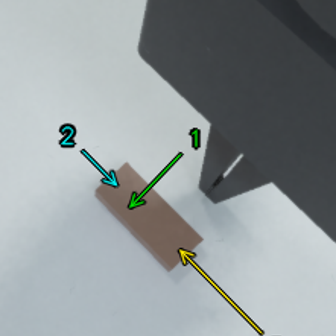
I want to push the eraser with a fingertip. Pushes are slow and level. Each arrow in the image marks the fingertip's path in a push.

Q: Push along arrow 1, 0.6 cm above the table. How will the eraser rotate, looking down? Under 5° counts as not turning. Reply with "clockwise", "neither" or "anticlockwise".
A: anticlockwise
